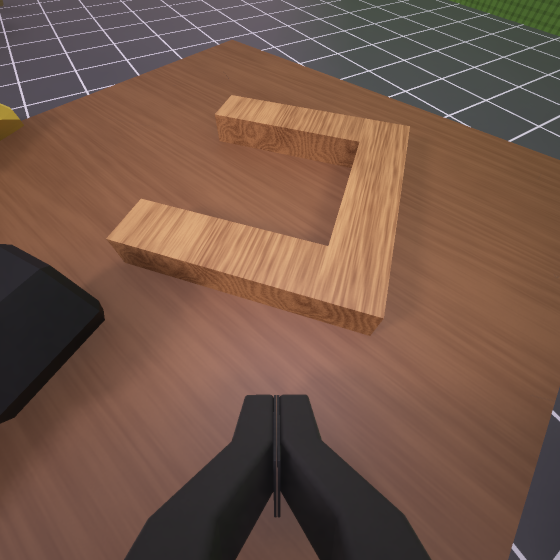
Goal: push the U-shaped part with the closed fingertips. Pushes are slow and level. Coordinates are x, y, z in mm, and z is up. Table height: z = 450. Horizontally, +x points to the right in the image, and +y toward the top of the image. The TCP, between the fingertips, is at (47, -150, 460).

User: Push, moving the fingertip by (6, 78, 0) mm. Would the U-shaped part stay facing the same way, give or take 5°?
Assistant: Yes
